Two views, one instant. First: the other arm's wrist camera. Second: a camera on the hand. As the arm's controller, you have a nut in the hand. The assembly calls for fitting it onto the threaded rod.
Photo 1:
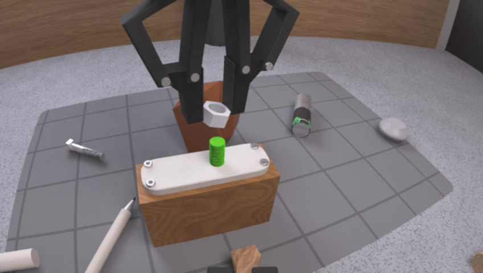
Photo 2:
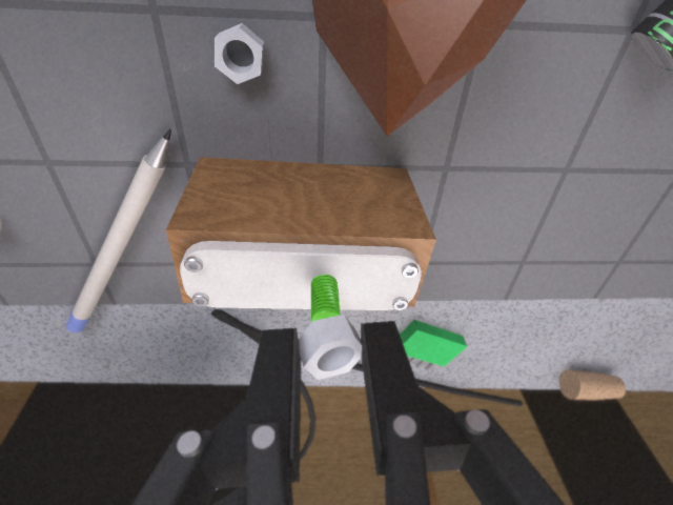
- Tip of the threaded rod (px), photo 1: x=217, y=141
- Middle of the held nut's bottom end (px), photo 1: x=213, y=120
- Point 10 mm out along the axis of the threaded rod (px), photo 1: x=217, y=128
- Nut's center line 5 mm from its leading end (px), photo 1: x=215, y=113
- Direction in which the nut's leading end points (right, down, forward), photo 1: [-0.32, 0.80, 0.51]
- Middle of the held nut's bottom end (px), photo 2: x=326, y=335
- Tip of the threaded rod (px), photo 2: x=326, y=321
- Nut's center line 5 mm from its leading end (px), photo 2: x=331, y=349
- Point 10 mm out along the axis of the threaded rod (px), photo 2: x=327, y=346
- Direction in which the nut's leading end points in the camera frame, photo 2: [-0.33, -0.61, 0.71]
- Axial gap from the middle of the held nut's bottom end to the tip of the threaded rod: 11 mm
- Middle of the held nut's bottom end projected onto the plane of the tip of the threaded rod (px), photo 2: x=324, y=307
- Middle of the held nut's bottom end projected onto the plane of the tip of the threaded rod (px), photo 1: x=213, y=134
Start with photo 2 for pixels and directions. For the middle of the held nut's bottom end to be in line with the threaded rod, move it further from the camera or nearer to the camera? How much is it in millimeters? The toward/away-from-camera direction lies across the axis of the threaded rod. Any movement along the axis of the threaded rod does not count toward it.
Further, 7 mm
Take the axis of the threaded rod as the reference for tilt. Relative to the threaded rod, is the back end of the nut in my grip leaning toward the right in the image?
Yes
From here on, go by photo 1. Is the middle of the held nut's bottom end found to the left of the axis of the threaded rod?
Yes
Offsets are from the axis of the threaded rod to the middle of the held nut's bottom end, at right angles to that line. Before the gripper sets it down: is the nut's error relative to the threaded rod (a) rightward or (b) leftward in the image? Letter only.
b
